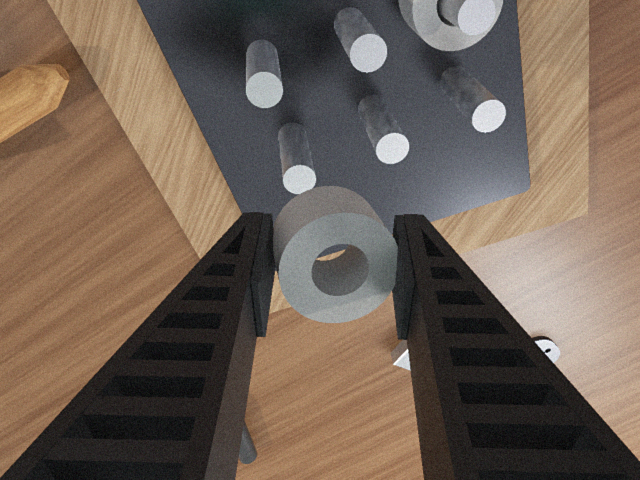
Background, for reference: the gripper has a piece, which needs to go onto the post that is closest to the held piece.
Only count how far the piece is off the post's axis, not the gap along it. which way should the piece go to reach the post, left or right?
left
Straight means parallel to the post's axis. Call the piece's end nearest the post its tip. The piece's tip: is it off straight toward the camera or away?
Away, by 10°.
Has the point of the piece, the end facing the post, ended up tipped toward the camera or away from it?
Away from it
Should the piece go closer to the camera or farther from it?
Farther
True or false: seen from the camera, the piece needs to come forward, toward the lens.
False
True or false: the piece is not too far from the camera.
True
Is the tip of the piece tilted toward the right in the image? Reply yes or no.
no
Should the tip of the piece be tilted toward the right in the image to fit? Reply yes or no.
yes
